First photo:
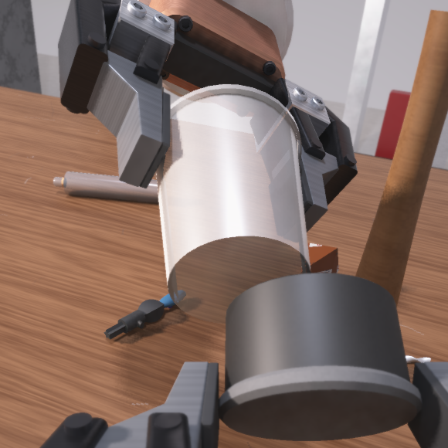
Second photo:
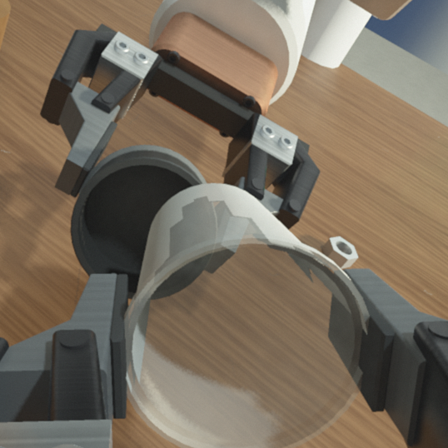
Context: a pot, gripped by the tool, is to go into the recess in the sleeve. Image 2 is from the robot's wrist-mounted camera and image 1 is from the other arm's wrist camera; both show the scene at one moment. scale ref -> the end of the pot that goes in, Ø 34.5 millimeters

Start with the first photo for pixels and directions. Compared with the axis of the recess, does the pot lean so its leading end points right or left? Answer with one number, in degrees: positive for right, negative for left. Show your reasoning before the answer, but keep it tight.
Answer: Leading end at [239, 284]
50 mm back along its center line: [225, 154]
If it were straight, that would be at [239, 138]
The difference has a component of 15.6 px left
At about 3.33 px/mm, that's 15.6 / 3.33 = 4.7 mm
Its back end leans asin(4.7 / 50) = 5° that way, so its leading end points right
Answer: 5

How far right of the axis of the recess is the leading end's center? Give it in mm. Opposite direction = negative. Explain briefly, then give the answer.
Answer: Leading end at [239, 284], recess at [309, 315]
Gap along the axis ≈ 4.8 mm
Pushed straight in, it lands at [239, 302]
Its miss has a component of 68.7 px left
Scale that way ≈ 4.15 px/mm
Offset = 68.7 / 4.15 = 16.6 mm
Answer: -16.6

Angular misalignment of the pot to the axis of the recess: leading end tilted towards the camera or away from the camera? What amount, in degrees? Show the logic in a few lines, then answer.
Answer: Leading end at [239, 284]
50 mm back along its center line: [225, 154]
If it were straight, that would be at [239, 138]
The difference has a component of 14.1 px away from the camera
At about 2.52 px/mm, that's 14.1 / 2.52 = 5.6 mm
Its back end leans asin(5.6 / 50) = 6° that way, so its leading end points towards the camera
Answer: towards, 6°

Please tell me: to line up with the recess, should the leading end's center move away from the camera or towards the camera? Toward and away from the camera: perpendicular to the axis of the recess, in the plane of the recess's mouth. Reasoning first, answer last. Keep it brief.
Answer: The first photo: leading end at [239, 284], recess at [309, 315]
The second photo: leading end at [211, 243], recess at [144, 230]
Let g be the gap along the axis, d the offset away from the first photo's camera, and s the offset to the right in the first photo
s ≈ -16.6 mm
In the first photo it looks 8.5 mm out along the axis: 0.9 g - 0.44 d - 0.03 s = 8.5
In the second photo it looks 2.6 mm out along the axis: 0.24 g + 0.83 d - 0.5 s = 2.6
Solving: g = 4.8 mm, d = -8.3 mm
Answer: away
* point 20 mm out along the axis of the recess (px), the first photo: [303, 248]
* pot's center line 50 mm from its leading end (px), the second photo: [245, 356]
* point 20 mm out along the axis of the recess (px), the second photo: [142, 250]
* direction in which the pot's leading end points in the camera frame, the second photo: [-0.03, -0.28, 0.96]
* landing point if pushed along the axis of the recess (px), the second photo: [209, 239]

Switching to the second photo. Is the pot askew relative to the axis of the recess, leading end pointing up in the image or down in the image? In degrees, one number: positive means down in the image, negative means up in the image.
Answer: -8
